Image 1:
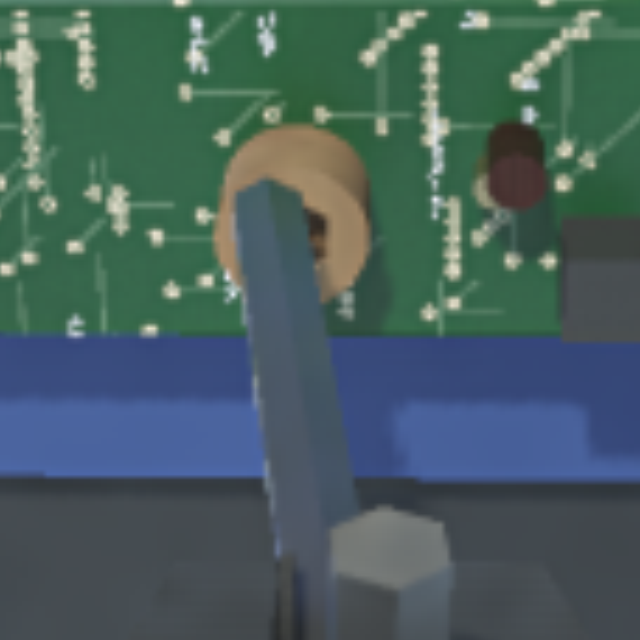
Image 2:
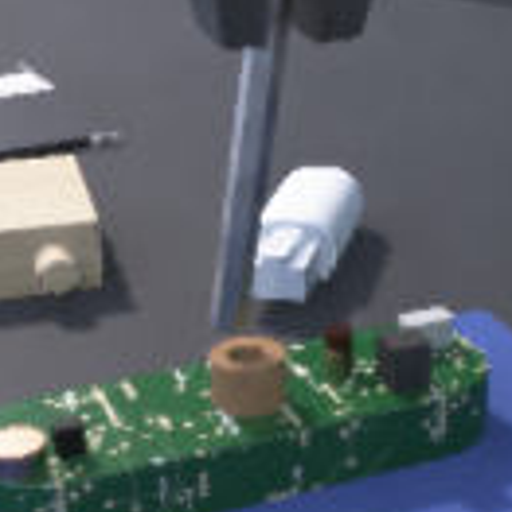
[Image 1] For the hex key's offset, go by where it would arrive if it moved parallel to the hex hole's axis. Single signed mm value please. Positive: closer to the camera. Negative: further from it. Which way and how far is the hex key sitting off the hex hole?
3.4
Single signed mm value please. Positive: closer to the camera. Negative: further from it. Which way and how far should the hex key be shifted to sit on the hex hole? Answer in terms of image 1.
-3.4
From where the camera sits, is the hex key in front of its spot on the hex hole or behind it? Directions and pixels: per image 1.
in front
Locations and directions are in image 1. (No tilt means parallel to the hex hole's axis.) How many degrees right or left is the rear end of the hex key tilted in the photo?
9° right.
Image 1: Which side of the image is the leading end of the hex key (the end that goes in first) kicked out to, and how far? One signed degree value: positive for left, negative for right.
9°
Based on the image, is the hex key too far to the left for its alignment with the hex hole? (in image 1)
Yes
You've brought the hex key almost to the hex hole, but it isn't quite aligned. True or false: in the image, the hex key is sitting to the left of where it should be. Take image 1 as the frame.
True
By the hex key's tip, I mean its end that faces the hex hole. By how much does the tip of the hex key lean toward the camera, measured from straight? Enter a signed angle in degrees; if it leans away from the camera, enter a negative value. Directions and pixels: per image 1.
5°
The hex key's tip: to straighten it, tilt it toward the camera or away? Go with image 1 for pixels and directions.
Away, by 5°.
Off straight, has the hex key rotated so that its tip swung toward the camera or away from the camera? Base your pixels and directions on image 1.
Toward the camera
